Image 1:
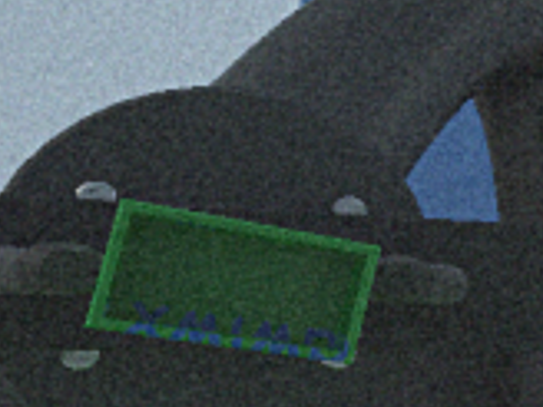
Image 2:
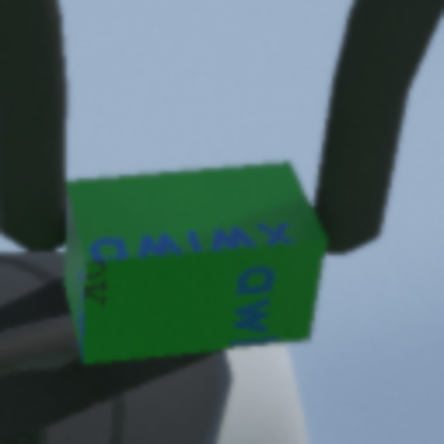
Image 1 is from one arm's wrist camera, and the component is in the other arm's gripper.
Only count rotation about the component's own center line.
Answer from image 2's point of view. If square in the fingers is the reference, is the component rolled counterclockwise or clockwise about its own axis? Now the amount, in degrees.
counterclockwise, 9 deg
